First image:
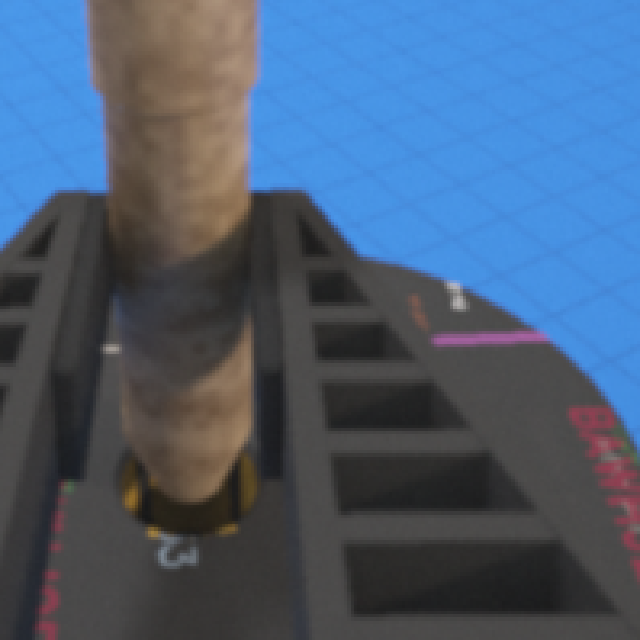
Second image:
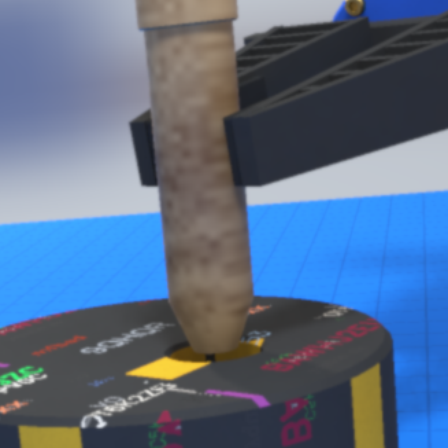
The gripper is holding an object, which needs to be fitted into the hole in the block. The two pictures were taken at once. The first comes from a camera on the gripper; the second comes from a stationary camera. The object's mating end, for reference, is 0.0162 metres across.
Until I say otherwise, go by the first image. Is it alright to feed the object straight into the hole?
Yes. It's lined up and straight, so push it straight in.
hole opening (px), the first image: (189, 476)
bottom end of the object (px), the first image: (189, 476)
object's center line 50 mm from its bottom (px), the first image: (177, 155)
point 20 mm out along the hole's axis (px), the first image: (184, 360)
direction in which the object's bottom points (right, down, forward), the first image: [0.02, 0.88, 0.48]
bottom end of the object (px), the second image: (215, 347)
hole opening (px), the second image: (215, 348)
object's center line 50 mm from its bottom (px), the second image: (192, 82)
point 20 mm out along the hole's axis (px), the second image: (206, 245)
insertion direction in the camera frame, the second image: [0.11, 0.97, 0.23]
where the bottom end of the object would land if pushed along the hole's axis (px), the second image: (215, 348)
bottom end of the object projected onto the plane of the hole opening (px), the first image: (189, 476)
